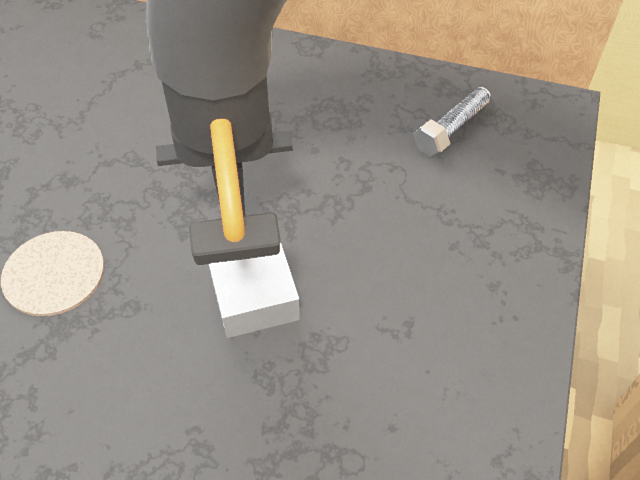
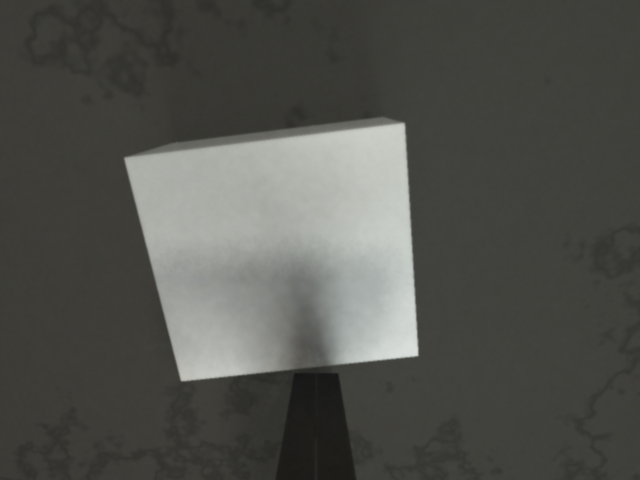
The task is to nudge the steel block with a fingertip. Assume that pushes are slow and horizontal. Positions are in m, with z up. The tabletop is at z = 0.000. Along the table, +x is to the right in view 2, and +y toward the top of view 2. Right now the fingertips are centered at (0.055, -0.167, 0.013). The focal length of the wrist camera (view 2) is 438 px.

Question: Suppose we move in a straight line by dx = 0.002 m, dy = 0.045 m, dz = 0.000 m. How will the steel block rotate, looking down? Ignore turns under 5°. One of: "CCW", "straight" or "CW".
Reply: CCW

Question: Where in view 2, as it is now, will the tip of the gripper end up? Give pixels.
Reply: (323, 251)

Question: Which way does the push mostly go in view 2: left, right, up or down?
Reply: up

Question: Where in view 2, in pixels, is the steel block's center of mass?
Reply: (286, 242)
